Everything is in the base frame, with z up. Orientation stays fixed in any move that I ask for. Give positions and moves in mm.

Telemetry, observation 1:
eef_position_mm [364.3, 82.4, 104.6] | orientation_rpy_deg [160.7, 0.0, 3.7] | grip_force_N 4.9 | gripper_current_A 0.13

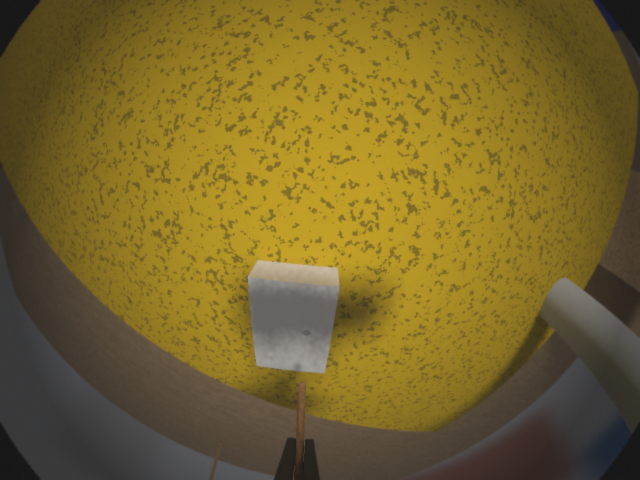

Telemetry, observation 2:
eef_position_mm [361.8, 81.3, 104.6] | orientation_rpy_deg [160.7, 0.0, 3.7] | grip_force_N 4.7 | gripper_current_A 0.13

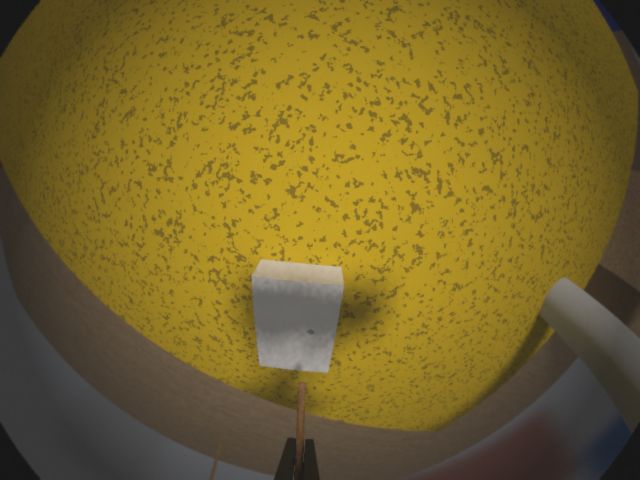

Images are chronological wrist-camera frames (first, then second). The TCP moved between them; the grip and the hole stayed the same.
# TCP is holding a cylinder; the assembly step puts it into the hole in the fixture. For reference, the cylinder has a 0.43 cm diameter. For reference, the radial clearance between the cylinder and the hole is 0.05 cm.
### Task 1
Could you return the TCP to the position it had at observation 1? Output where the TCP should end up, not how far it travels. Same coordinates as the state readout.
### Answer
[364.3, 82.4, 104.6]

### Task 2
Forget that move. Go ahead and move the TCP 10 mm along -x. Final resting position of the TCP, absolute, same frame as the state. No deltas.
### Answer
[351.8, 81.3, 104.6]
